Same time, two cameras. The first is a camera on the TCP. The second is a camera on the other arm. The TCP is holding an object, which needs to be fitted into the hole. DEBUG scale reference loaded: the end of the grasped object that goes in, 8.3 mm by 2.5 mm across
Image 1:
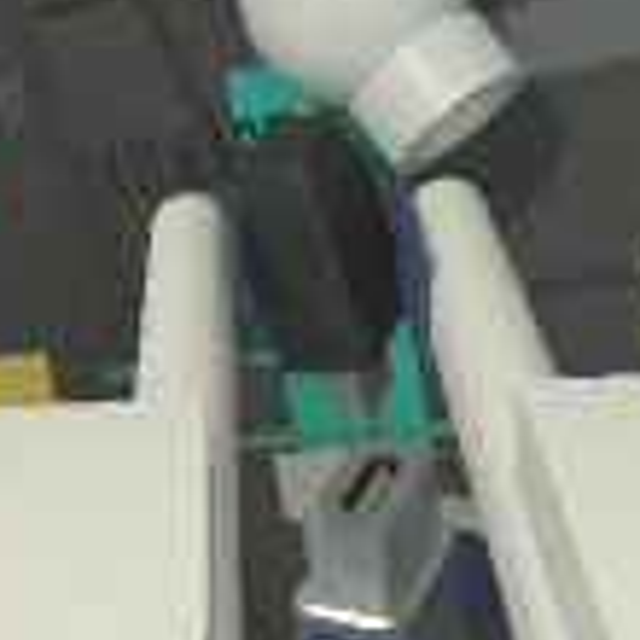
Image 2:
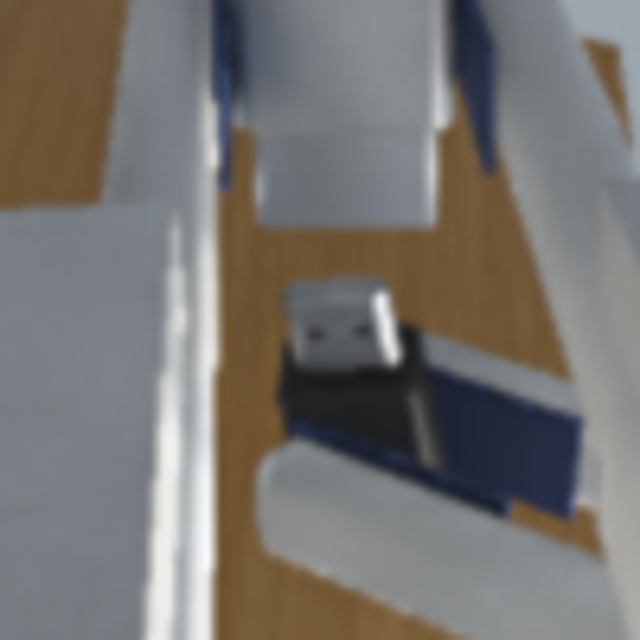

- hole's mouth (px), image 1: (370, 483)
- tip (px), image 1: (371, 403)
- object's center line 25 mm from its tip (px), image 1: (286, 146)
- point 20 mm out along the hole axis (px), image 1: (353, 275)
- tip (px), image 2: (332, 287)
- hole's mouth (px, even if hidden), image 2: (348, 204)
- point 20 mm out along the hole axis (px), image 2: (359, 434)
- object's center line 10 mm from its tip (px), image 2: (354, 388)
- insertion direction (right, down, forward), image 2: [-0.08, -0.94, -0.32]
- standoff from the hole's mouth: 7 mm
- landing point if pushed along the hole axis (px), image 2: (328, 204)
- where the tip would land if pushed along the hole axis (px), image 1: (376, 473)
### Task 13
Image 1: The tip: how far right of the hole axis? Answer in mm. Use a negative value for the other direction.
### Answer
1
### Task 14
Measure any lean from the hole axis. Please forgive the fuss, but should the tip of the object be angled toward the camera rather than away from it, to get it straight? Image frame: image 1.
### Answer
Yes
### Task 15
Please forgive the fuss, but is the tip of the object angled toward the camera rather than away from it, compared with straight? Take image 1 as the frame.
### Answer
No
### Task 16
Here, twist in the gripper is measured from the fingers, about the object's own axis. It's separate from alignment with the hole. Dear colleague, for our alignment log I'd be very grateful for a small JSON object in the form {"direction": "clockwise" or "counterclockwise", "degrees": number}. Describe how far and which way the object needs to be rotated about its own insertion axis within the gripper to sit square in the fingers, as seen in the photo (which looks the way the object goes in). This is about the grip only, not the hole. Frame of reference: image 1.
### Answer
{"direction": "counterclockwise", "degrees": 24}
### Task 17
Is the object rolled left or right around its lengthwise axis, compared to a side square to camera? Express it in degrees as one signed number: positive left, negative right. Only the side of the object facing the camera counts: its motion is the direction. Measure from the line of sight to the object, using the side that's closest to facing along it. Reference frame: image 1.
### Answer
30
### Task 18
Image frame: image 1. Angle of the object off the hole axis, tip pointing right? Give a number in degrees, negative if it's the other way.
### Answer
11
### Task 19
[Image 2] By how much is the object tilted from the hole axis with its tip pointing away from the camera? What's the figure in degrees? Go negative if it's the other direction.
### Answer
-9
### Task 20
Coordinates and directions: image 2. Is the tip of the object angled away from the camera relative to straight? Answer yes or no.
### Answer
no
